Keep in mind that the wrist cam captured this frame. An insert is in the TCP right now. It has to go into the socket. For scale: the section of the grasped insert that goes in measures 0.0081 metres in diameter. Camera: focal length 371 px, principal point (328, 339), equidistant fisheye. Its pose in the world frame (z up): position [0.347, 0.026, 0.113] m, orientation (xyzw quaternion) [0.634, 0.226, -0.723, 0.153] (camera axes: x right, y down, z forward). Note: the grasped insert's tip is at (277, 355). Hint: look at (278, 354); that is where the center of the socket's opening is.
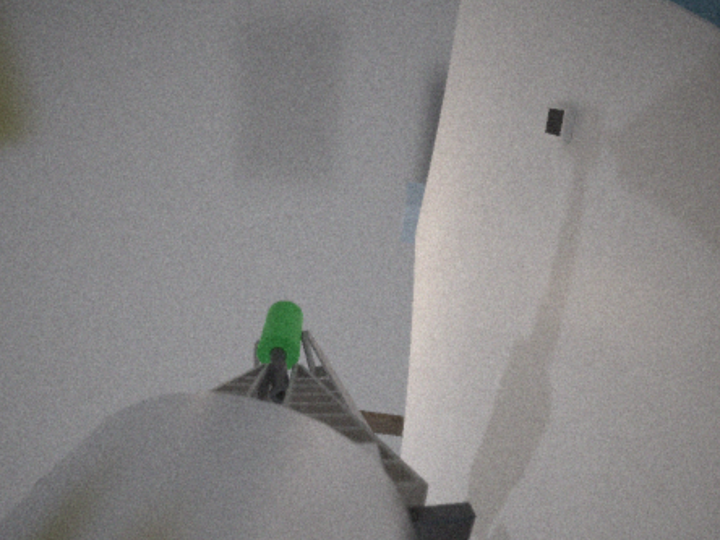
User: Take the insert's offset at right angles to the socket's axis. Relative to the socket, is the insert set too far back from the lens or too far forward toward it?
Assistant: Too far forward toward the lens, 1.7 mm.
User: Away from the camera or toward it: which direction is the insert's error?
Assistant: Toward the camera.
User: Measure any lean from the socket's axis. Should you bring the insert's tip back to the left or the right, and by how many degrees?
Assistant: The right, 9°
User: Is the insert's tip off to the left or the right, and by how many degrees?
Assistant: The left, 9°
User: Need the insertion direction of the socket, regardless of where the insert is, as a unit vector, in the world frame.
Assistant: [-0.99, 0.00, 0.16]
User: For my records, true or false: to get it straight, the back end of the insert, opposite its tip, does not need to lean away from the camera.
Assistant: False
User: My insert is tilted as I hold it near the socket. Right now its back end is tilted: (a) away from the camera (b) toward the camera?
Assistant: b
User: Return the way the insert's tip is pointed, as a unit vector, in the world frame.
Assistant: [-0.95, -0.03, 0.32]
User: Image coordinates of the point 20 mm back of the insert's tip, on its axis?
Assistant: (280, 378)
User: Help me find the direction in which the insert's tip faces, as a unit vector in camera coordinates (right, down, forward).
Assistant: [-0.17, -0.50, 0.85]
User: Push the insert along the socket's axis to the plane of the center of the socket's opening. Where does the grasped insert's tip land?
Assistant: (278, 351)
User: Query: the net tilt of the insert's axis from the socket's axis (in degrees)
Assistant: 9 degrees
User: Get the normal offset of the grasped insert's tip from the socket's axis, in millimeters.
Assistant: 1.7 mm
